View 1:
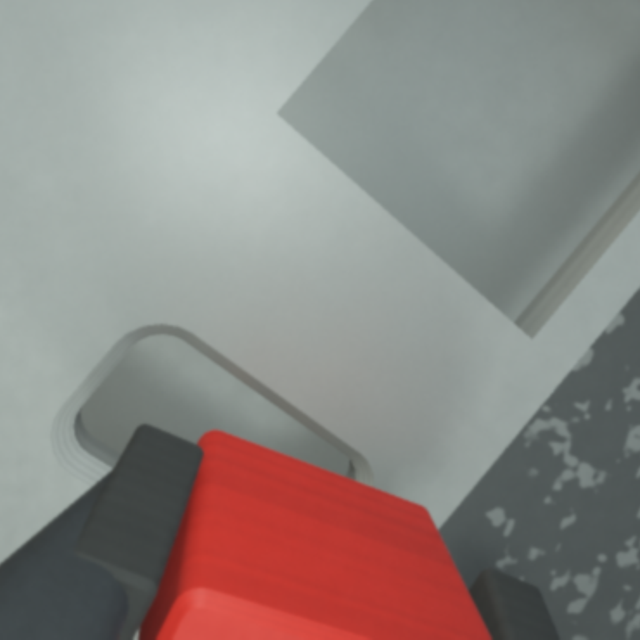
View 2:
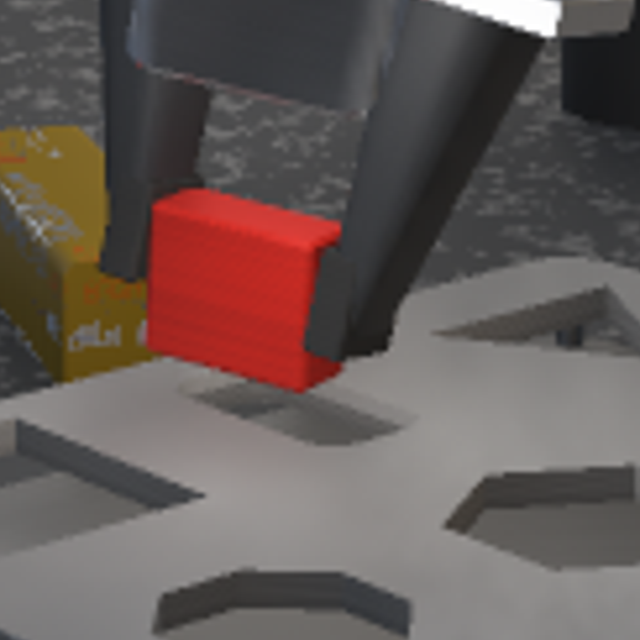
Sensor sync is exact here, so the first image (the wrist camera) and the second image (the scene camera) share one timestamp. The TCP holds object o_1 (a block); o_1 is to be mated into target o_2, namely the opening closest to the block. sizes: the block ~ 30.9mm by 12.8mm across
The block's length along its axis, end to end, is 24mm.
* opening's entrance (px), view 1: [223, 463]
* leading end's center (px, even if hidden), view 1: [301, 511]
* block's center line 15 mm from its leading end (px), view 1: [318, 615]
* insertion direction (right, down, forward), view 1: [-0.20, -0.15, 0.97]
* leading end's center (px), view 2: [242, 363]
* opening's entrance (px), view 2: [296, 403]
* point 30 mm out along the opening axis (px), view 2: [298, 218]
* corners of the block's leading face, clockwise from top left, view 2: [147, 350], [188, 333], [339, 375], [299, 393]
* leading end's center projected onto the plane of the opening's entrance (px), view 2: [242, 391]
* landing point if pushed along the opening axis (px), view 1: [296, 487]
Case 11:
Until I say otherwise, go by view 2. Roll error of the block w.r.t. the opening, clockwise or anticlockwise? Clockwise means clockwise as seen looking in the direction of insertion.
anticlockwise
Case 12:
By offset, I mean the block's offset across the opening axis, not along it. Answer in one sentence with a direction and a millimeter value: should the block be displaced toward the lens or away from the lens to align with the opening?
It should be displaced 5.7 mm toward the lens.
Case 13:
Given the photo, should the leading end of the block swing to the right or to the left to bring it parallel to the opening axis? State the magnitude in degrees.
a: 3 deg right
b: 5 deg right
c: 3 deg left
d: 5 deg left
a
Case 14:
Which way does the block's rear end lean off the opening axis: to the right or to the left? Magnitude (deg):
right, 3 deg
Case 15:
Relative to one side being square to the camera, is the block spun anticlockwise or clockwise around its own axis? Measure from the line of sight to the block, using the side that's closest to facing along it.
clockwise
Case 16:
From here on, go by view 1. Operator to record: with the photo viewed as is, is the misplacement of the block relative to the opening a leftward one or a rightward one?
Rightward
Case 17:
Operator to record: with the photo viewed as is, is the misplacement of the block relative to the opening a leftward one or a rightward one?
Rightward
